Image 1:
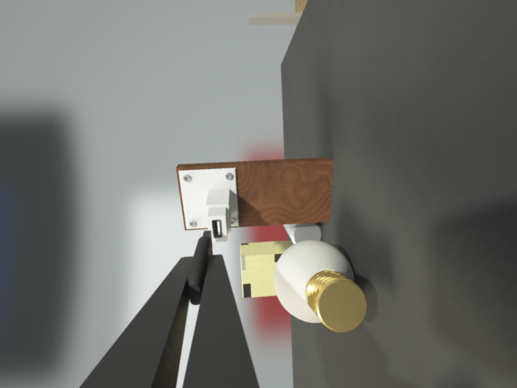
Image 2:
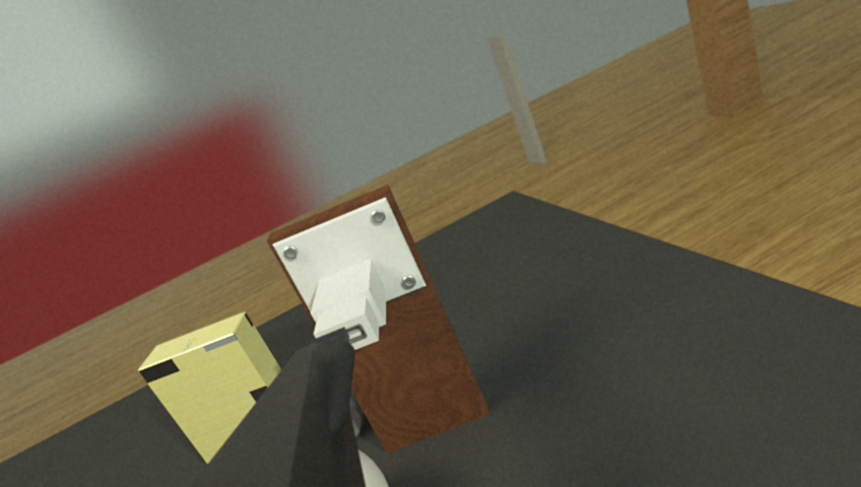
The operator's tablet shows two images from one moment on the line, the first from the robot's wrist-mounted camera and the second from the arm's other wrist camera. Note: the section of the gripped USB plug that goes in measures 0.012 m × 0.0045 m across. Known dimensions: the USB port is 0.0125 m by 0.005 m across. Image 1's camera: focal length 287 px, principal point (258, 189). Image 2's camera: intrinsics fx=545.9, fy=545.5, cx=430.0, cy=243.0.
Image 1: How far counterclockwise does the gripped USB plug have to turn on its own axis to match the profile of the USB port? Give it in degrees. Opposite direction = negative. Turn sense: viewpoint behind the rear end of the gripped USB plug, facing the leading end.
0
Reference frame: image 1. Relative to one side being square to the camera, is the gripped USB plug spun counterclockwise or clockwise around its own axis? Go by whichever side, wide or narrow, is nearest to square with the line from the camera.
Counterclockwise
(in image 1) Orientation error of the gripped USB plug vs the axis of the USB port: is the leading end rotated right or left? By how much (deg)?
Right, 2 degrees
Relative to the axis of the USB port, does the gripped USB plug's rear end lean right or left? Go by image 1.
Left
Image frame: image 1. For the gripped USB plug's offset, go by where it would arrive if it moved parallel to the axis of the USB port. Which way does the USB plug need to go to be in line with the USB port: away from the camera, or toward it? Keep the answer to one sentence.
It needs to go toward the camera.
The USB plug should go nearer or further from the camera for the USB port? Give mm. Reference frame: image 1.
Nearer, 3.6 mm.
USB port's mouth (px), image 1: (217, 229)
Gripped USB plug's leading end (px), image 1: (208, 238)
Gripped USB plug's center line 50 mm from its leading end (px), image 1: (194, 294)
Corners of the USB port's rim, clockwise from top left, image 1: (212, 220), (220, 220), (221, 237), (214, 237)
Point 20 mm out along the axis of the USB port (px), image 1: (215, 246)
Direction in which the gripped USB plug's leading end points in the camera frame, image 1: [-0.04, -0.36, 0.93]
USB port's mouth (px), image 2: (346, 337)
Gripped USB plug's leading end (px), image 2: (330, 338)
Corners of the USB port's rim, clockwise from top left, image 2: (326, 338), (359, 325), (365, 336), (333, 349)
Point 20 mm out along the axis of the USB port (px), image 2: (342, 371)
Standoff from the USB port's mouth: 7.0 mm
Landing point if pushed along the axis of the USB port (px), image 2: (332, 327)
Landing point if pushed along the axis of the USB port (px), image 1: (209, 233)
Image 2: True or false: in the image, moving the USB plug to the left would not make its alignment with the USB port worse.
False
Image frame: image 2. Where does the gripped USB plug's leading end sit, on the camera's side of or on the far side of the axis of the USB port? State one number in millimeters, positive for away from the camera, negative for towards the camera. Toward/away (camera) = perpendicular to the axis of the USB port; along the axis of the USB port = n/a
-3.1
